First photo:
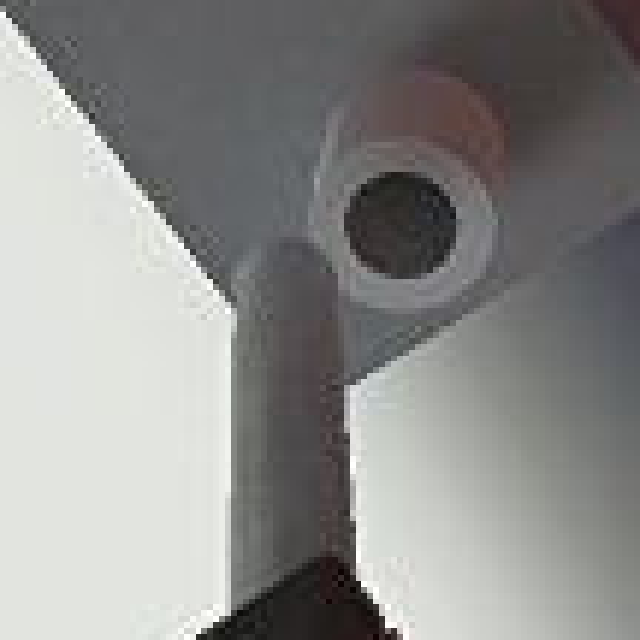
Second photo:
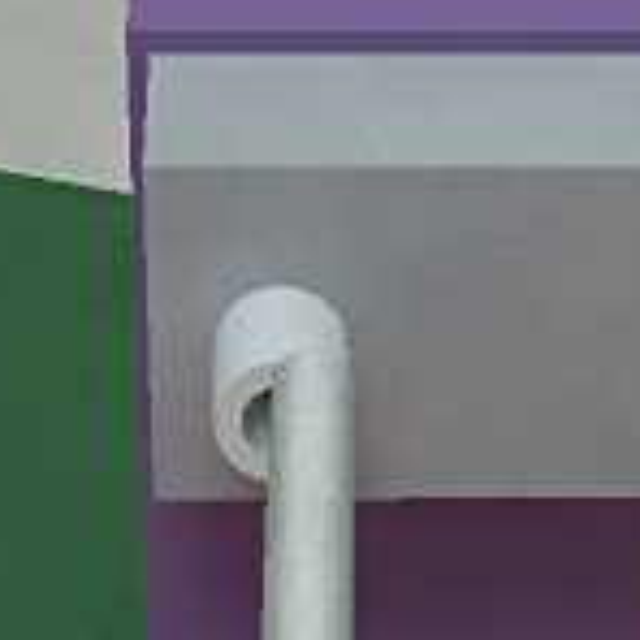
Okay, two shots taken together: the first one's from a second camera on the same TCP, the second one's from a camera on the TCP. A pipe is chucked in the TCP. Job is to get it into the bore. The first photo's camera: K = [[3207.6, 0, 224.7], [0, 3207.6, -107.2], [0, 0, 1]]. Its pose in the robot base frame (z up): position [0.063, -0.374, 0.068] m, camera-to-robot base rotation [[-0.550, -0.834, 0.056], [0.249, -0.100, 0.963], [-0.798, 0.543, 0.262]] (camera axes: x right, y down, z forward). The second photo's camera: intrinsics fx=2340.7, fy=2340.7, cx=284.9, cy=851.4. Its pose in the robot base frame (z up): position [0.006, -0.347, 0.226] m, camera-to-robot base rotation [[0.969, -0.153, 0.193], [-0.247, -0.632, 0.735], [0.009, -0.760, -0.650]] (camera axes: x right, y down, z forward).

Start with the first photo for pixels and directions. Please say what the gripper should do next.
Swing the pipe's tail end 5.8 deg left and 2.9 deg away from the camera, pivoting on its leading end. Shift the pipe 6.3 mm right and 3.6 mm toward the camera. Then slide it straight in.
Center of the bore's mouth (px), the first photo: (401, 225)
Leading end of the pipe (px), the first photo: (285, 286)
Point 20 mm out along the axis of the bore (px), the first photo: (378, 358)
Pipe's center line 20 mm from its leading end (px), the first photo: (289, 419)
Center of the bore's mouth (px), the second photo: (283, 423)
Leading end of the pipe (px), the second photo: (312, 380)
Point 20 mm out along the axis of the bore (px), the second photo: (288, 552)
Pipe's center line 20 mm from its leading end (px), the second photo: (309, 535)
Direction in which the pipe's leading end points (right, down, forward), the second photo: [0.02, -0.73, 0.69]
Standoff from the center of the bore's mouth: 5.0 mm
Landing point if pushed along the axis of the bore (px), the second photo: (310, 350)
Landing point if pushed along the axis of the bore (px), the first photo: (293, 254)
